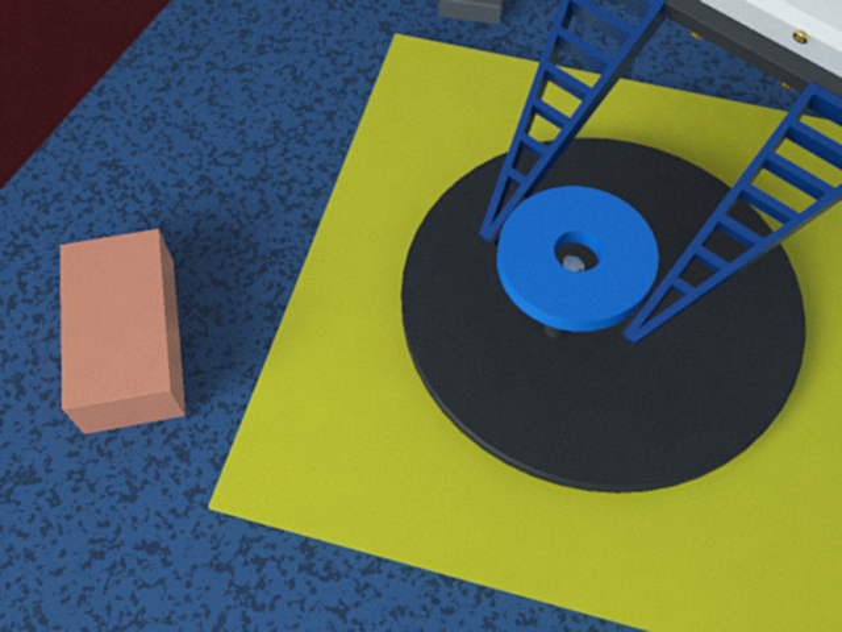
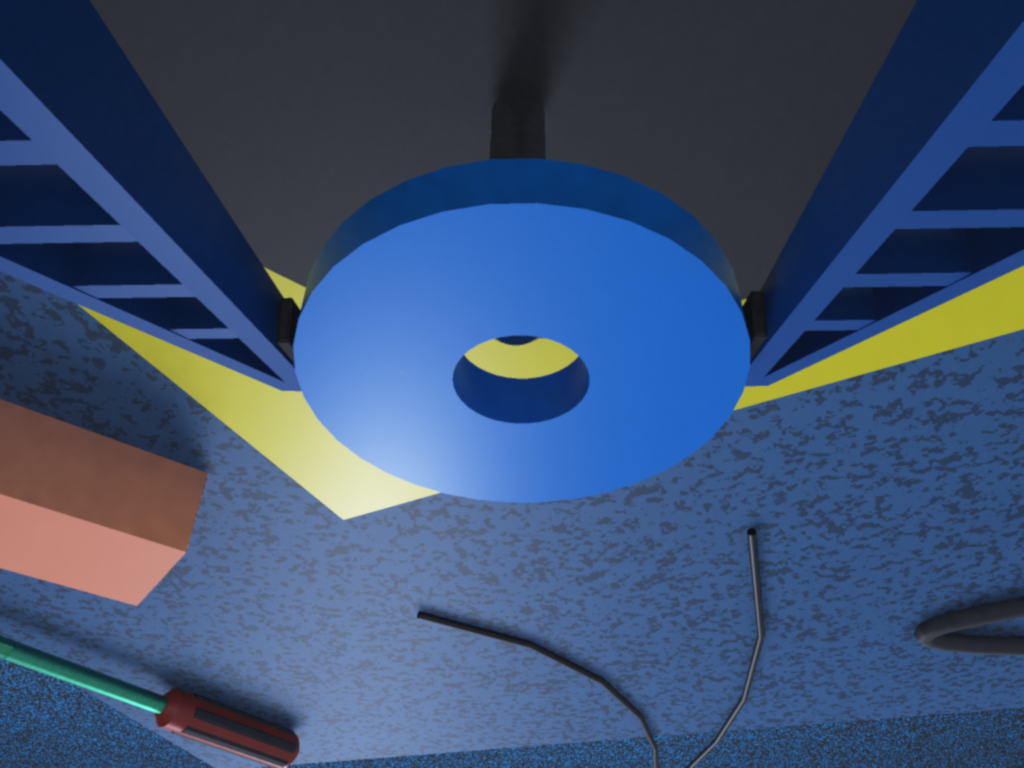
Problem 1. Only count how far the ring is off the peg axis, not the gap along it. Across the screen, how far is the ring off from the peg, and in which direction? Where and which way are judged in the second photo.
0.7 mm to the right
